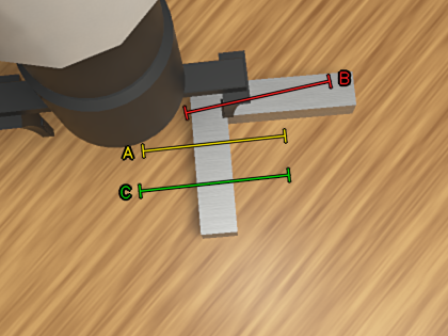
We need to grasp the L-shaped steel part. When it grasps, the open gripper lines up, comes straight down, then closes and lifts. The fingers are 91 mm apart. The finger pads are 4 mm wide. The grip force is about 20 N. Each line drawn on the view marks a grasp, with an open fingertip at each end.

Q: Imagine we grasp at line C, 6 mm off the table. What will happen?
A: It's held firmly, and lifts cleanly.
